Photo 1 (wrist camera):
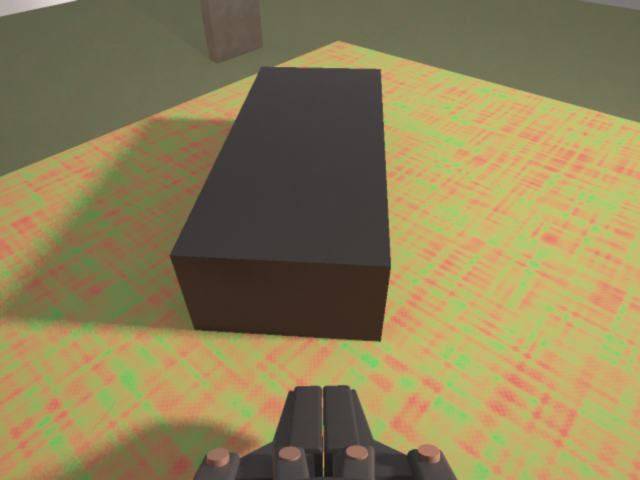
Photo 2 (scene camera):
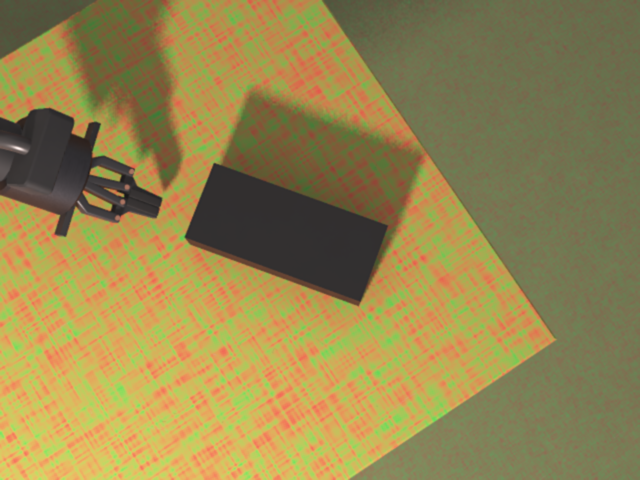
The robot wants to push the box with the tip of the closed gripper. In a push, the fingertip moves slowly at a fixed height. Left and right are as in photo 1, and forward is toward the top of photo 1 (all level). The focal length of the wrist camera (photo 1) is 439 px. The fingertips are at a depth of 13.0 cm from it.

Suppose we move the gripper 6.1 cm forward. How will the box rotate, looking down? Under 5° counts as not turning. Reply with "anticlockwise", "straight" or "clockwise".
straight

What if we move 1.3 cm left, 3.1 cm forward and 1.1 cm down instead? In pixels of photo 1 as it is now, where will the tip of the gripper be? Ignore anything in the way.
(285, 341)
